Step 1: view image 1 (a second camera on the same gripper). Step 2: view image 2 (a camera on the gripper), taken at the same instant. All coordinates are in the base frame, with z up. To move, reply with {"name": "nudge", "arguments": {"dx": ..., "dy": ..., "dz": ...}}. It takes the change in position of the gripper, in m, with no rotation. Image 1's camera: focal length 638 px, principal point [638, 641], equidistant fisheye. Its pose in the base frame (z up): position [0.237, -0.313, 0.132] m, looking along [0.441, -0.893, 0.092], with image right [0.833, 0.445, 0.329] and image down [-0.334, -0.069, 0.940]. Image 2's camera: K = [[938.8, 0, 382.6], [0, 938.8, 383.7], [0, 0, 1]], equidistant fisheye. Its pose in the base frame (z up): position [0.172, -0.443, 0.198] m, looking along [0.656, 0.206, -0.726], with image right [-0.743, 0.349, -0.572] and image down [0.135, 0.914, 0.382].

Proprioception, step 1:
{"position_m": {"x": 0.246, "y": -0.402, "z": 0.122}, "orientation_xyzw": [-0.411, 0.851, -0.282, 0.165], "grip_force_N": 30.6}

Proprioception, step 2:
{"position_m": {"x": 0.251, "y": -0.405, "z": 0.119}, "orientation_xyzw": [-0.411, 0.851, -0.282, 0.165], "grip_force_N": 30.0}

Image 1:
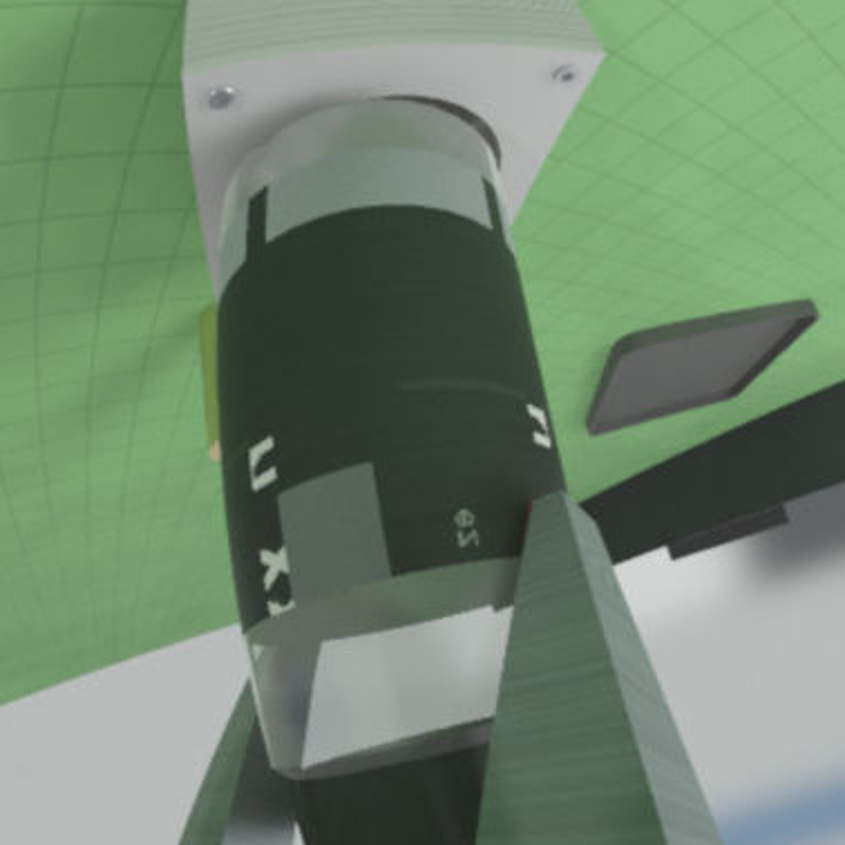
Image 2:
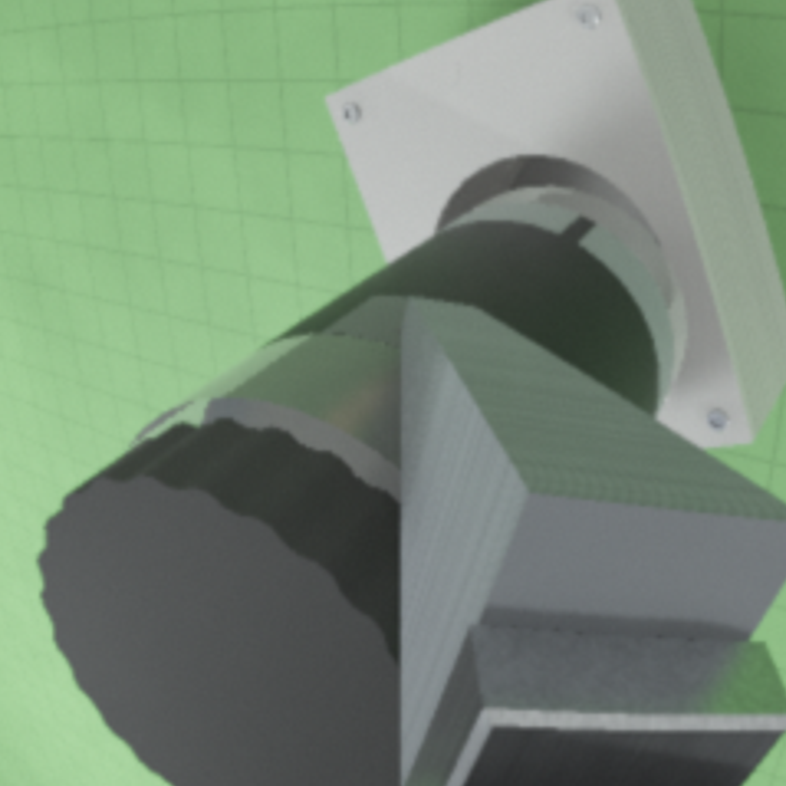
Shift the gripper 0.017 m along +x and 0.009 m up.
{"name": "nudge", "arguments": {"dx": 0.017, "dy": 0.000, "dz": 0.009}}
